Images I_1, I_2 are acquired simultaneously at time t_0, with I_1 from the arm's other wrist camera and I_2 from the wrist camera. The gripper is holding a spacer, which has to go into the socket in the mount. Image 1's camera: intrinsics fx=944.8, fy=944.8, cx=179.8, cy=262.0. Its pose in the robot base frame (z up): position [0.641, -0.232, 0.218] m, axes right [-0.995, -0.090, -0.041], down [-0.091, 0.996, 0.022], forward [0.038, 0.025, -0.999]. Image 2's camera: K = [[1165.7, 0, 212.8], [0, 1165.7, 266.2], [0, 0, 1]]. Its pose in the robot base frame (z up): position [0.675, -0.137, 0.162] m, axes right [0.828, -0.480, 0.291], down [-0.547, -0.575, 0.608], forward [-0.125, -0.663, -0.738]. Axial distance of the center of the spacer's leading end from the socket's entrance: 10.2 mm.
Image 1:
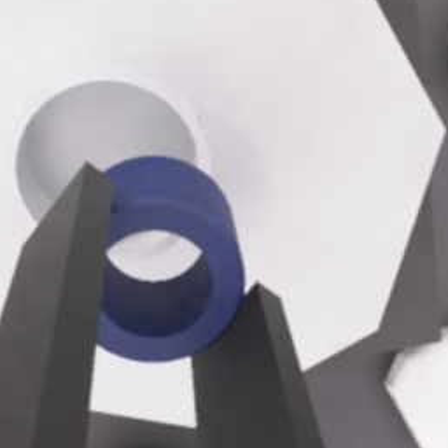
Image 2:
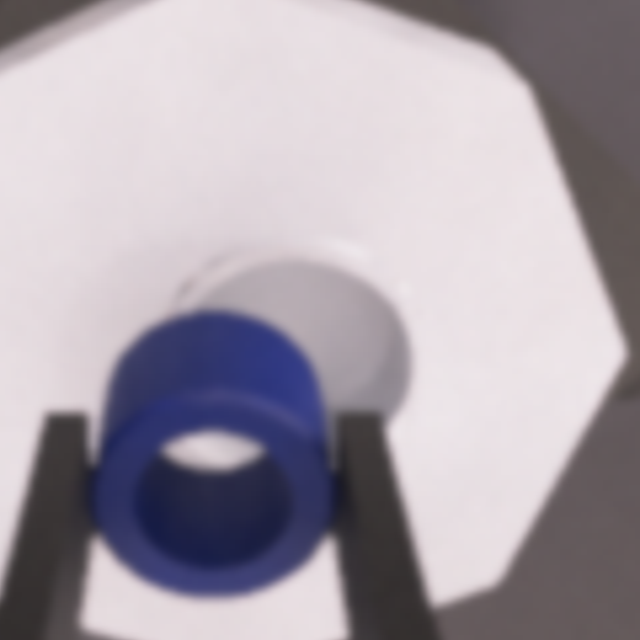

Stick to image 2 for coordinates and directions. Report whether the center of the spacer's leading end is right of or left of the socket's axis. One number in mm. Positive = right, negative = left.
-9.5
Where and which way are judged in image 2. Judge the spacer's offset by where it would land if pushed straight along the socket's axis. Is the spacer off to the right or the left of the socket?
It's off to the left.
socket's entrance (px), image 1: (107, 171)
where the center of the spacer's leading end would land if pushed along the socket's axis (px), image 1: (153, 209)
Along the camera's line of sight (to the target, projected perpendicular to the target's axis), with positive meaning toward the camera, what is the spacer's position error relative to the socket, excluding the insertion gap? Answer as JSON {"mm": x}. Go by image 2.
{"mm": 1.5}
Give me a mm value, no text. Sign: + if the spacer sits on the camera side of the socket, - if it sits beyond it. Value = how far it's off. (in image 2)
1.5
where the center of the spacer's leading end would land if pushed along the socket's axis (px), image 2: (213, 364)
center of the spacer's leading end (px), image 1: (153, 233)
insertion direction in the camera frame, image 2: [0.00, -0.40, 0.92]
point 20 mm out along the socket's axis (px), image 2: (304, 462)
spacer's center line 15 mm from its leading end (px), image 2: (213, 484)
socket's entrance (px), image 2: (292, 370)
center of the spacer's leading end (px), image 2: (213, 407)
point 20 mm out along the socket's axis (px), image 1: (102, 217)
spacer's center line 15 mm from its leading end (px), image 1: (154, 275)
